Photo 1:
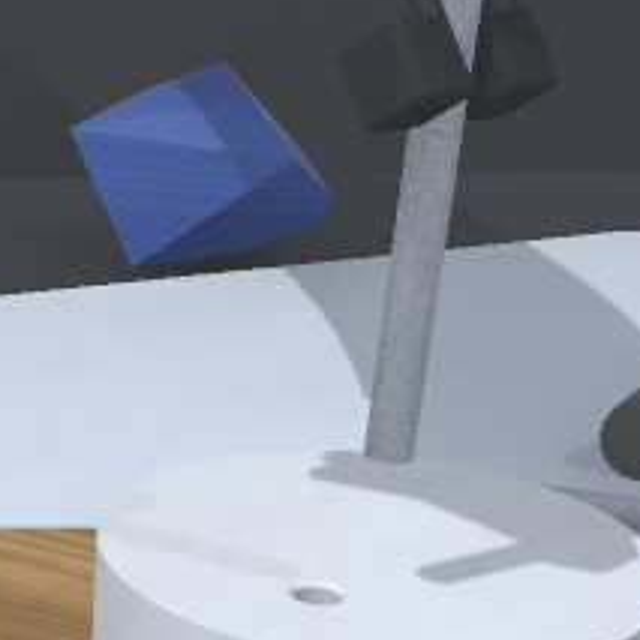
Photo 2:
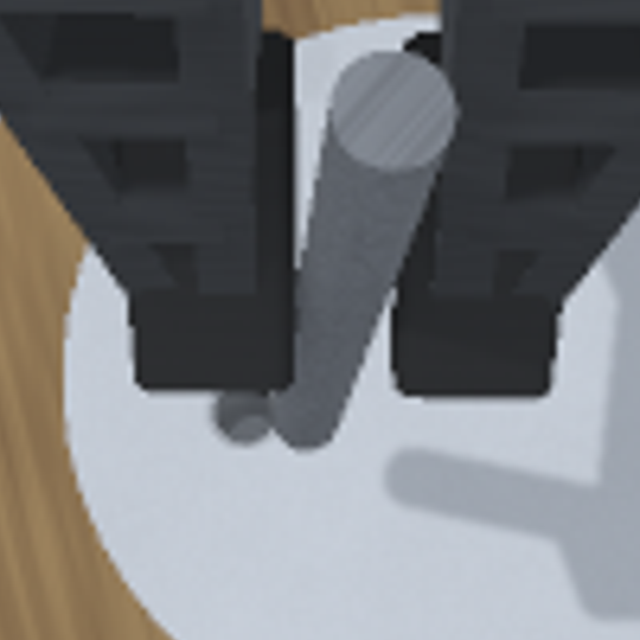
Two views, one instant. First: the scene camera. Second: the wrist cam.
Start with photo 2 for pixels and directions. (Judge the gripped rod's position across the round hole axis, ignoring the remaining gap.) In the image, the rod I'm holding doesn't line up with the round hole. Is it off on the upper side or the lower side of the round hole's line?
lower
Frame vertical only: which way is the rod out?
Toward the bottom
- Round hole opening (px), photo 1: (317, 592)
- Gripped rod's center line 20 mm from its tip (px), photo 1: (413, 279)
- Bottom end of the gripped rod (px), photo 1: (388, 456)
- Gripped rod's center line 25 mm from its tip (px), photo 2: (325, 350)
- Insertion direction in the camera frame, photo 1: [-0.06, 0.93, 0.37]
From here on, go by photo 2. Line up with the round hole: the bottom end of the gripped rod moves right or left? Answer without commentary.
Left
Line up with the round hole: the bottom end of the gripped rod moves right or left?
Left
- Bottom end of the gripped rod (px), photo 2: (305, 418)
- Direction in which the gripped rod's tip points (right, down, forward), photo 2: [-0.06, 0.21, 0.98]
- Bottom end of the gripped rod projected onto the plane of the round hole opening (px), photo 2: (308, 450)
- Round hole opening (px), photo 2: (245, 411)
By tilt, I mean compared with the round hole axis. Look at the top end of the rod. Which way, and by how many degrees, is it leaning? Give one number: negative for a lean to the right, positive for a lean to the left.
-4°
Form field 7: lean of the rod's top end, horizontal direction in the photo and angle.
Right, 4°
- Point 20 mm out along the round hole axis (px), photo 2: (233, 364)
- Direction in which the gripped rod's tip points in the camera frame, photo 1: [-0.11, 0.94, 0.32]
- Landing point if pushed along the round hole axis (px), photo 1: (374, 589)
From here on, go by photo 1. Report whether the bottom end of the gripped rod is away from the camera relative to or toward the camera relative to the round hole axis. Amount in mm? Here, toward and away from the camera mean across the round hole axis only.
3 mm away
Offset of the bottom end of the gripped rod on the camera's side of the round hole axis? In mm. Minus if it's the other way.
-3
